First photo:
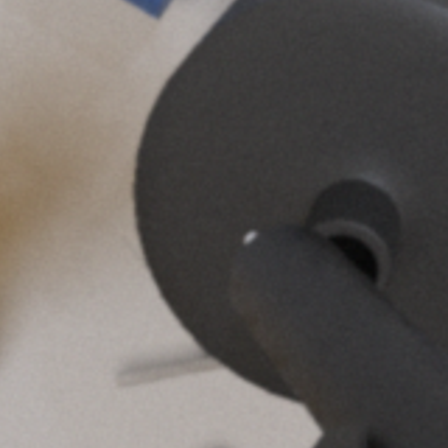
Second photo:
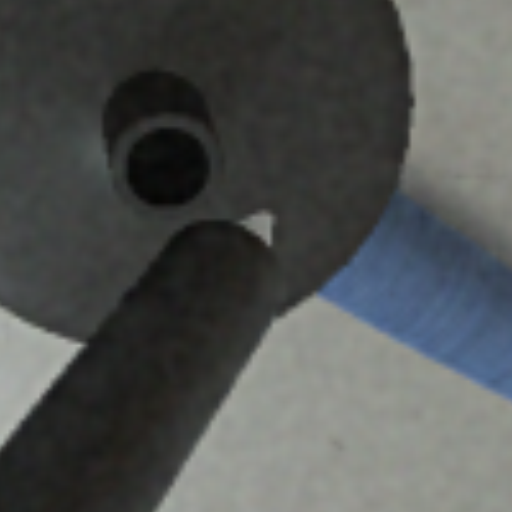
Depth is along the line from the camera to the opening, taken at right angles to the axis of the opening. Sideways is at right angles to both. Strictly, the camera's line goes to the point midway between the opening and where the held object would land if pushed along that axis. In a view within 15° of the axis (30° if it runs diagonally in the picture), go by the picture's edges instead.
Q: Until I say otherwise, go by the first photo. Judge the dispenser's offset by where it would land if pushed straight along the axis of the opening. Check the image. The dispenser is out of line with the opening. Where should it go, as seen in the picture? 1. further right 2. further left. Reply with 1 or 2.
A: 1
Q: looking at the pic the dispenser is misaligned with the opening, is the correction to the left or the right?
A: to the right
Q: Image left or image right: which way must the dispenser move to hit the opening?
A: Image right
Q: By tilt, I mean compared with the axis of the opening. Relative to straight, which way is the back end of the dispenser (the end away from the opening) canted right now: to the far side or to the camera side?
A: Camera side
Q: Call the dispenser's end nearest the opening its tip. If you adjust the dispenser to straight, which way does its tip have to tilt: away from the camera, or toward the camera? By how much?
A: Toward the camera, 11 degrees
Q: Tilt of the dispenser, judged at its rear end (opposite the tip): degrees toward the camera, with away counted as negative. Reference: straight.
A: 11°
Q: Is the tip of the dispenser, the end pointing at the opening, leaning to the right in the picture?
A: No
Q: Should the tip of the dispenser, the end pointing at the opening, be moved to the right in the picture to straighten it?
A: Yes
